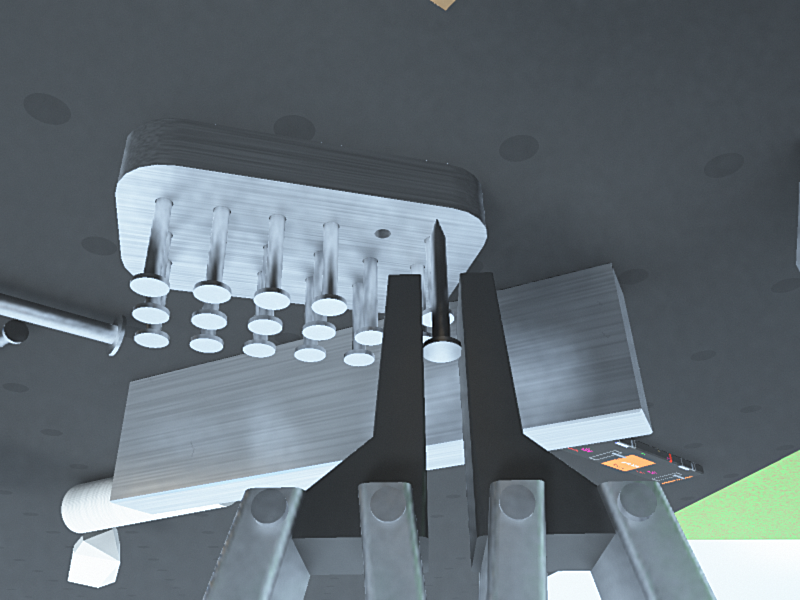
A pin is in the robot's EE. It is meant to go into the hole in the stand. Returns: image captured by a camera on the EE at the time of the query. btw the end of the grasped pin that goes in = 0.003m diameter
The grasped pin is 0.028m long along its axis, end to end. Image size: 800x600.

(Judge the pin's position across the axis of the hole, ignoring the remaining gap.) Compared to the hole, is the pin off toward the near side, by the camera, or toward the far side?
Toward the near side, 13.7 mm.
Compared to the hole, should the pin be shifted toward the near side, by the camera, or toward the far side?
Toward the far side, 13.7 mm.
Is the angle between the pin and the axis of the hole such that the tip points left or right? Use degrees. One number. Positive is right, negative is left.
1
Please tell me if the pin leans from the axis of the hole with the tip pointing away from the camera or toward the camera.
away
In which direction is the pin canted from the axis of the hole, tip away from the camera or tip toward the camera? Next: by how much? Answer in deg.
away, 5°
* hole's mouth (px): [382, 233]
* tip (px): [436, 219]
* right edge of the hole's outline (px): [390, 233]
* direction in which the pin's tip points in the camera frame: [0.00, -0.82, 0.57]
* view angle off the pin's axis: 49°
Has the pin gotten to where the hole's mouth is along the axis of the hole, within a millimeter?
no
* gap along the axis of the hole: 7.1 mm
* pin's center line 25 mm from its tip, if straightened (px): [444, 340]
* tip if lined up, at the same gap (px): [383, 262]
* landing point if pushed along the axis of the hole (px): [434, 189]
